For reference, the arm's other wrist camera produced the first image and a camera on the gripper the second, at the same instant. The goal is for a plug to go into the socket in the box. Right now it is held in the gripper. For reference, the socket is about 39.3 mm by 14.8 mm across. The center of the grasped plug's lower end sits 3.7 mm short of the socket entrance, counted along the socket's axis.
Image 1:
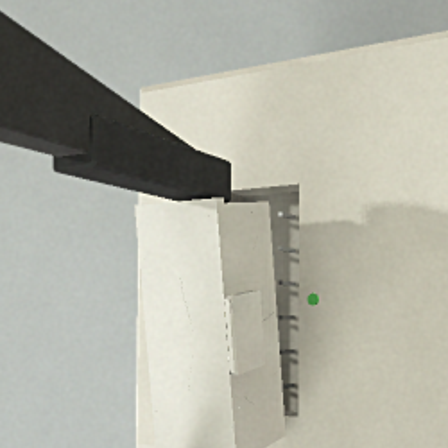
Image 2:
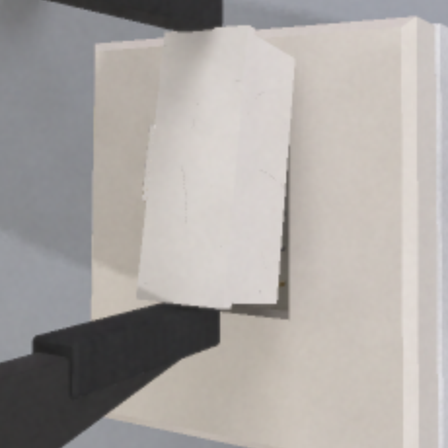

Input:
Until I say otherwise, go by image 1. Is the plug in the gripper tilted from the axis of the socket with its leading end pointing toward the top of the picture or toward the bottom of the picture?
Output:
Up

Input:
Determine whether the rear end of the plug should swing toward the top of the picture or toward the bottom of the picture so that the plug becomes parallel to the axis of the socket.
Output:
Up

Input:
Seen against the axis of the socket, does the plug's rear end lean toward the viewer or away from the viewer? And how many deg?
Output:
0 degrees

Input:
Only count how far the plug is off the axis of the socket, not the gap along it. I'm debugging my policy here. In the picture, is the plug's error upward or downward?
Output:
Downward

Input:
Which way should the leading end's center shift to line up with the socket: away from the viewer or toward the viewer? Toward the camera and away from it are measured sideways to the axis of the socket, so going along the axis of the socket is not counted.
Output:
Toward
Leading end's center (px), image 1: (240, 319)
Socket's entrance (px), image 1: (260, 300)
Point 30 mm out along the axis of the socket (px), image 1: (153, 293)
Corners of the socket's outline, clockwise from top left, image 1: (225, 191), (299, 183), (298, 416), (223, 411)
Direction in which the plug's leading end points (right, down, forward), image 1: [0.49, -0.11, 0.87]
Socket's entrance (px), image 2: (250, 197)
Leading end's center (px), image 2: (247, 177)
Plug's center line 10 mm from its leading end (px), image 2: (215, 168)
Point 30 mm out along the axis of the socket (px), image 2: (138, 206)
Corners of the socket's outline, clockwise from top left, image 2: (213, 82), (289, 78), (288, 319), (212, 310)
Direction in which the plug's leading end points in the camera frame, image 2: [0.48, 0.20, 0.85]
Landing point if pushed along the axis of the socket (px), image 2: (258, 176)
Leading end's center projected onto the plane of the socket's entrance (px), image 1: (252, 320)
